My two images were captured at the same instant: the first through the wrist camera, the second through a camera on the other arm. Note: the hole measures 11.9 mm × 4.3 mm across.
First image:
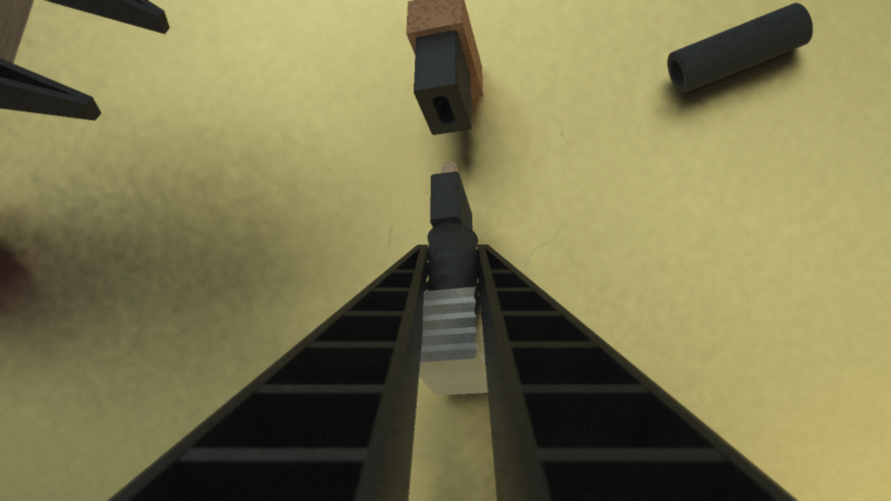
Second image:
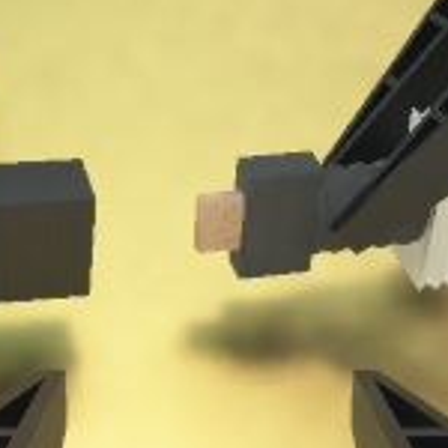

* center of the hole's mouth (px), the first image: (443, 111)
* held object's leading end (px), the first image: (452, 173)
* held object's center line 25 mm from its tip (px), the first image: (452, 256)
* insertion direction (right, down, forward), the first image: [0.00, -0.89, 0.46]
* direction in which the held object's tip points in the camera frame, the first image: [-0.01, -0.87, 0.49]
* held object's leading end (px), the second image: (198, 224)
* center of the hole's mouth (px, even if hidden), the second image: (85, 228)
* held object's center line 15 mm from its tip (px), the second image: (281, 215)
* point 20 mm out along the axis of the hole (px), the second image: (202, 220)
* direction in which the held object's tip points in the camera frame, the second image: [-0.96, 0.13, -0.26]
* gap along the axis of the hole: 20.0 mm
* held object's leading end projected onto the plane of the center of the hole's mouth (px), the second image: (82, 232)
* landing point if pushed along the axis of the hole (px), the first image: (452, 115)
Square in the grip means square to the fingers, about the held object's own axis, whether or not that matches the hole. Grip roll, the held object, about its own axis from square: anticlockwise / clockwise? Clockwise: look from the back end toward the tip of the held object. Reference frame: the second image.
anticlockwise
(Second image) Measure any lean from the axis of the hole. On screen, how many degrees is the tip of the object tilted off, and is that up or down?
2°, down
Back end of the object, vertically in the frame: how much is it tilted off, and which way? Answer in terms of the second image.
2°, up
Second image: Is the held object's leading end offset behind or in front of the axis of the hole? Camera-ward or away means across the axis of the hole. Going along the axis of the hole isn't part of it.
behind
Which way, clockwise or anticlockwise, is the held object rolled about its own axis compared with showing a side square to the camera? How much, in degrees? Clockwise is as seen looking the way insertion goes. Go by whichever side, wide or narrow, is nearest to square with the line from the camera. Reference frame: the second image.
35° anticlockwise
